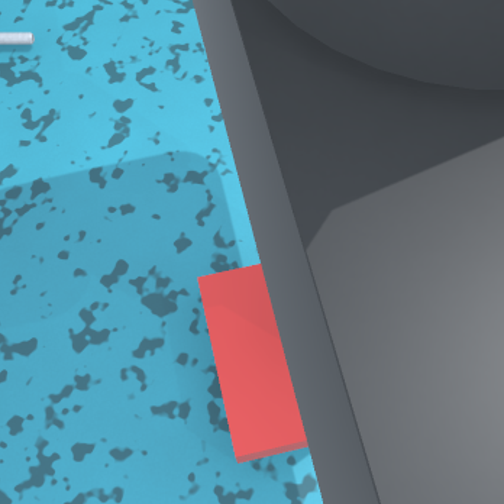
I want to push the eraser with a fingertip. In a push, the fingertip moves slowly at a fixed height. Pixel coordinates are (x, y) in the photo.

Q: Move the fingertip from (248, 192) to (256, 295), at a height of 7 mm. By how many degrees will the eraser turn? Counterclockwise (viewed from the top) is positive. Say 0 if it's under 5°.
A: 0
